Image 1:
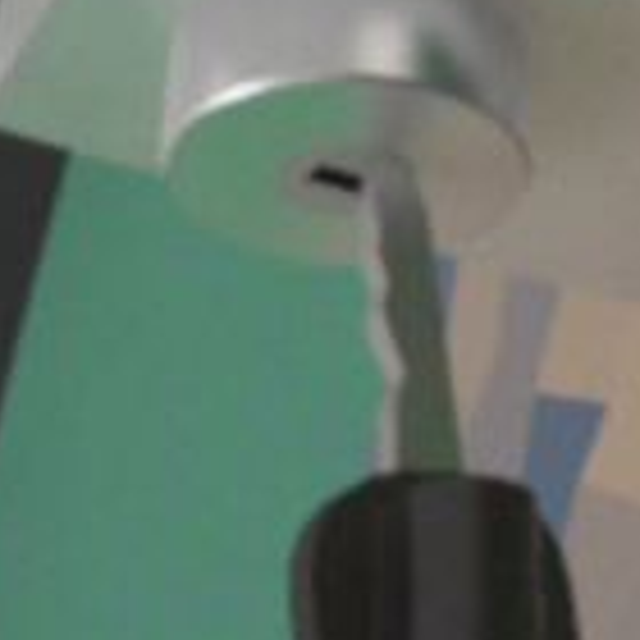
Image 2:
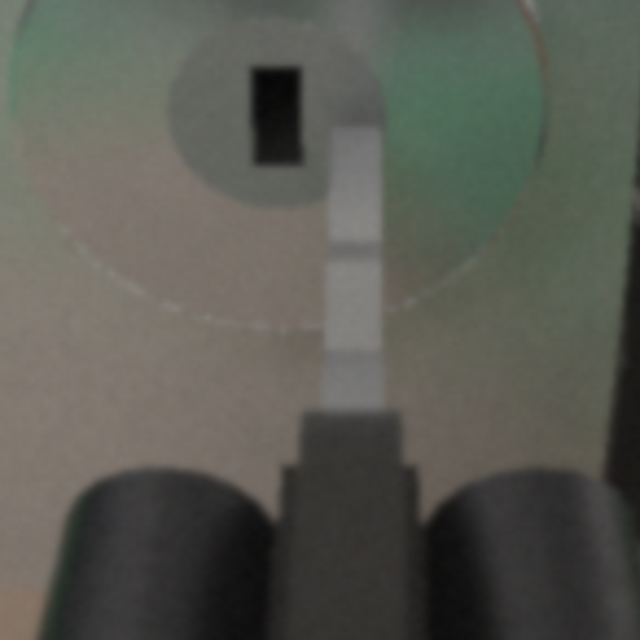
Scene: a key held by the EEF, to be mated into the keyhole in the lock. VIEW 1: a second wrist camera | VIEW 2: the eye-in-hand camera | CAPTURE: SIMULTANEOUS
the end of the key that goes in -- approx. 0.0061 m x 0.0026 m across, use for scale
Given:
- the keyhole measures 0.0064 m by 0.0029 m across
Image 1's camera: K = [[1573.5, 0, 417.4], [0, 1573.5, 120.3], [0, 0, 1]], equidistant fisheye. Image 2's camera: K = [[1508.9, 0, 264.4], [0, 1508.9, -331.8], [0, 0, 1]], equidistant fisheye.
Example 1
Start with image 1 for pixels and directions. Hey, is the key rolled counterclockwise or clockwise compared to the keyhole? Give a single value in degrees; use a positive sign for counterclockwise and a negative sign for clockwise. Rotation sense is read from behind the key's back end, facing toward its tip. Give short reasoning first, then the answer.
Across its tip, its midline runs from [371, 171] to [391, 174]
Matched to the keyhole, that would run from [371, 171] to [391, 174]
So it's rolled about 0°
Answer: 0
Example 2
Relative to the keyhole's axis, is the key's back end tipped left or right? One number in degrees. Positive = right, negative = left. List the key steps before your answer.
Tip at [381, 172]
20 mm back along its center line: [412, 414]
If it were straight, that would be at [378, 409]
The difference has a component of 34.6 px right
At about 13.68 px/mm, that's 34.6 / 13.68 = 2.5 mm
Its back end leans asin(2.5 / 20) = 7° that way, so its tip points left
Answer: 7
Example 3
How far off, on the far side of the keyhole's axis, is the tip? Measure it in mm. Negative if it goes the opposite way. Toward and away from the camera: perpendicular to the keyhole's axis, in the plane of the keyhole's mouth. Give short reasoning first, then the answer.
Image 1: tip at [381, 172], keyhole at [346, 181]
Image 2: tip at [356, 139], keyhole at [276, 116]
Let g be the gap along the axis, d the offset away from image 1's camera, and s the offset to the right in image 1
s ≈ 2.8 mm
In image 1 it looks -0.7 mm out along the axis: 0.86 g + 0.5 d - 0.01 s = -0.7
In image 2 it looks 4.4 mm across the axis (right is positive): -0.83 d + 0.56 s = 4.4
Solving: g = 1.2 mm, d = -3.4 mm
Answer: -3.4
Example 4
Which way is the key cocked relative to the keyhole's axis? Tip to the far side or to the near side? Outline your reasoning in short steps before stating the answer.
If it were straight, the key would be seen about 60° from end-on
It's seen about 64° from end-on
Its back end leans 64 - 60 = 4° to the far side, so its tip points to the near side
Answer: Near side
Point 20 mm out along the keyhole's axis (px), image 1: [340, 411]
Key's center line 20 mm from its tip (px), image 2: [352, 412]
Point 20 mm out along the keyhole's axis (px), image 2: [254, 333]
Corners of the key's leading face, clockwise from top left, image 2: [332, 126], [380, 126], [379, 152], [332, 152]
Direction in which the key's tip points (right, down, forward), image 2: [0.06, -0.34, 0.94]
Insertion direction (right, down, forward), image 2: [0.05, -0.20, 0.98]
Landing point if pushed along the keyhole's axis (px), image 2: [356, 129]
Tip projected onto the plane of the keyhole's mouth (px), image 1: [381, 159]
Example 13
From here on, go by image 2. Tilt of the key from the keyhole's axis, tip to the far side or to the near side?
Near side
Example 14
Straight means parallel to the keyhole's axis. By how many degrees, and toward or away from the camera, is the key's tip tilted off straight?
8 degrees, toward the camera.
